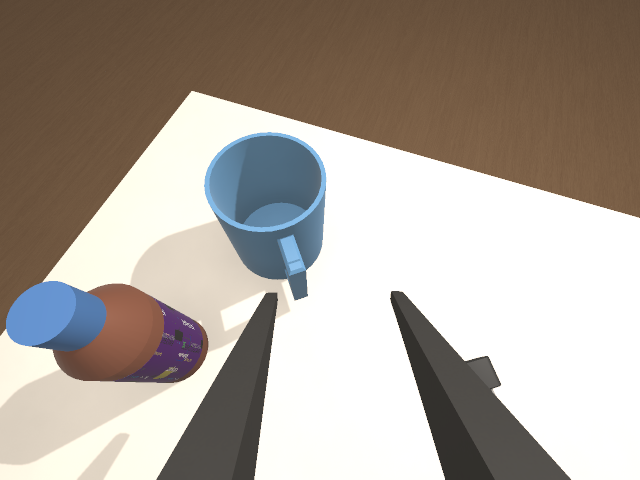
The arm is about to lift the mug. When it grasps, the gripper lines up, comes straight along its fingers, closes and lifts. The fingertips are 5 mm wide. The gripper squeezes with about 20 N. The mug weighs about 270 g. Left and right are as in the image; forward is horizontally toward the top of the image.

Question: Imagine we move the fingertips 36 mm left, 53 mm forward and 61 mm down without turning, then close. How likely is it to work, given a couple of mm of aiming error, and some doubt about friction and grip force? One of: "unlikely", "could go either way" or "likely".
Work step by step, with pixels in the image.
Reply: Open fingertips: (240, 246) and (315, 246)
Their height above the table: 77 mm
Way in: clear.
The fingers overlap it by 20 mm from their tips.
Width at the pads: 29 mm
Once gripped, the pads press on it head-on.
Weight: about 270 g
Center of mass: (276, 223)
The pads can hold that.
Answer: likely
